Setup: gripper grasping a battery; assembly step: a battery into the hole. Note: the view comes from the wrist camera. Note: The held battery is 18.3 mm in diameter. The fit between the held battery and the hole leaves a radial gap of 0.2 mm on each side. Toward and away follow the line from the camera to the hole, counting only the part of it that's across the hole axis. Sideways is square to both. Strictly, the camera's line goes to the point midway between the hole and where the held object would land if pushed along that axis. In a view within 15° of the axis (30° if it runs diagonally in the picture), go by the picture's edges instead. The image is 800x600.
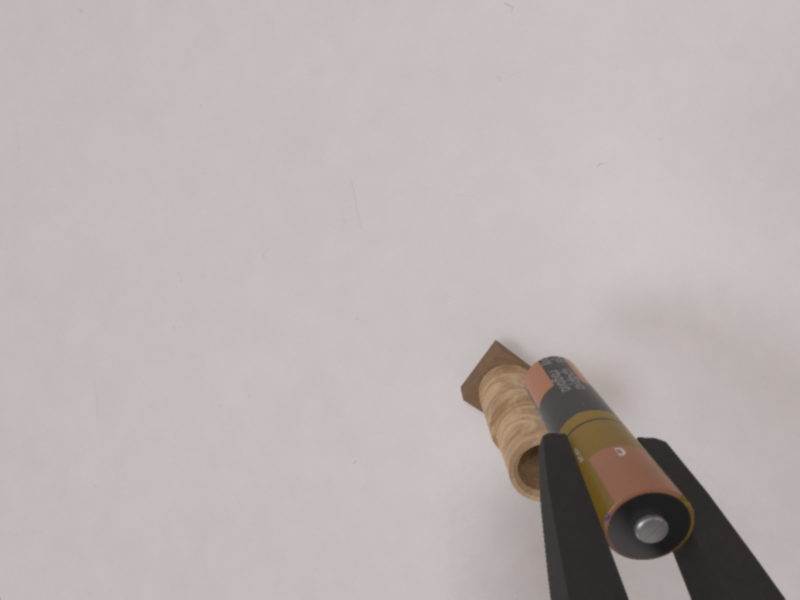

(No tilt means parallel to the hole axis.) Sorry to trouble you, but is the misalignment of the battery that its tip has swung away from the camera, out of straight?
No
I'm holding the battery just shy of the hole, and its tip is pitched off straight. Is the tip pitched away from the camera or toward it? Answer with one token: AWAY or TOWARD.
TOWARD
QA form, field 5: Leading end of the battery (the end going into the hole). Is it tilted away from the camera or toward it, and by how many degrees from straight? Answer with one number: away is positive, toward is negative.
-5.1°
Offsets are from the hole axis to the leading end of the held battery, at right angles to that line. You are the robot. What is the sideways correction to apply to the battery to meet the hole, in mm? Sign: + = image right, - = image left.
-17 mm
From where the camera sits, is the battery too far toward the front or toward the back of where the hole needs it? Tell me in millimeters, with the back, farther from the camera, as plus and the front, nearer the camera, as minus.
-31 mm
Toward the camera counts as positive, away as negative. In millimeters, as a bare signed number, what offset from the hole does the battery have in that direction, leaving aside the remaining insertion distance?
31
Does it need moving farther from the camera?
Yes.
